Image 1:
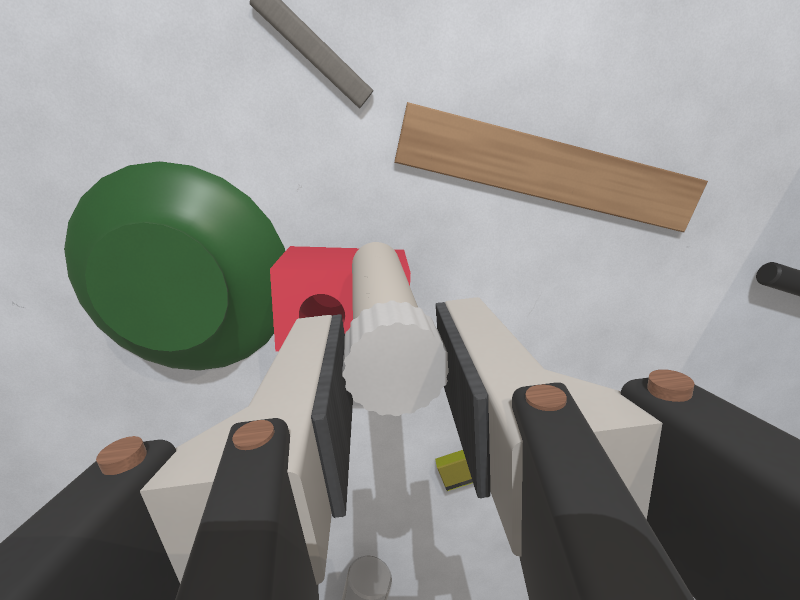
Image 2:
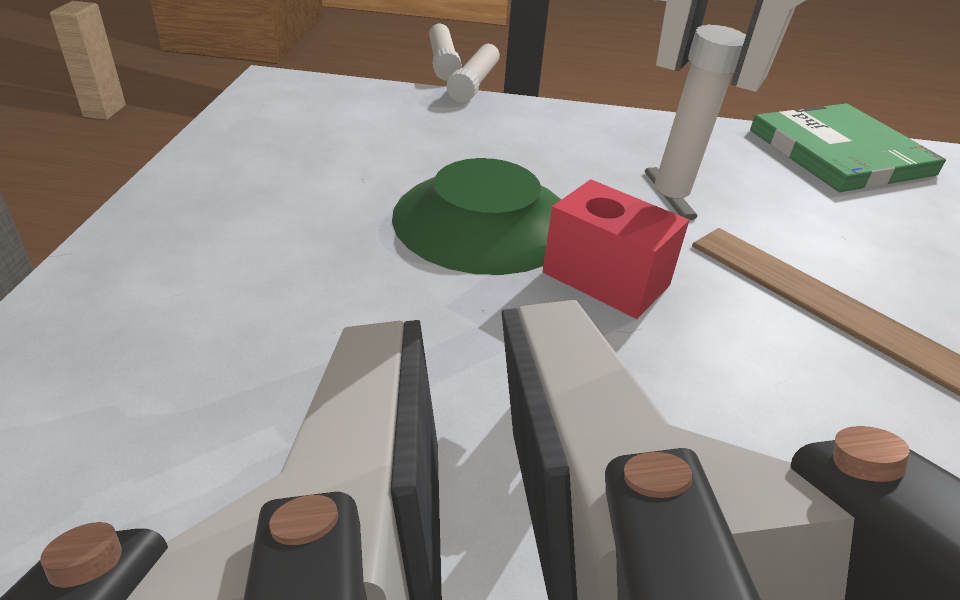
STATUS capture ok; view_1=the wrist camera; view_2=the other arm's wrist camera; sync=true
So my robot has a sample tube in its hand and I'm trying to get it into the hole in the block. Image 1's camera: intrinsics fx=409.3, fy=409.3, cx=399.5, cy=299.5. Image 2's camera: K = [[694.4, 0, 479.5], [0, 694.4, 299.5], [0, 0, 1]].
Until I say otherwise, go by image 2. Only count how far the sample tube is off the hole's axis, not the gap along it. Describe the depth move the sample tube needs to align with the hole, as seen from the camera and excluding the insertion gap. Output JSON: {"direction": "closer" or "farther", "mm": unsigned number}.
{"direction": "closer", "mm": 14.0}

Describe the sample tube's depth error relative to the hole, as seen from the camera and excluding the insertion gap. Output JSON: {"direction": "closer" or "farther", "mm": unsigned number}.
{"direction": "farther", "mm": 14.0}

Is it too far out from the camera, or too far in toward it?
Too far out from the camera, 14.0 mm.

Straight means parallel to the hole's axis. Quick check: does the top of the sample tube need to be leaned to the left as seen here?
Yes.

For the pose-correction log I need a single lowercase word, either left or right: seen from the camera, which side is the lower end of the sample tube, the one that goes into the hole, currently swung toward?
left

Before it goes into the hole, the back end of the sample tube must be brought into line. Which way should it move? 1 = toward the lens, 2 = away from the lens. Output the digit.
2

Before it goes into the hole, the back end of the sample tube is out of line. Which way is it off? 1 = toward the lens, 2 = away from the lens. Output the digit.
1

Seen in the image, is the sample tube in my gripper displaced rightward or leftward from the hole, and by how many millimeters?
Rightward, 26.7 mm
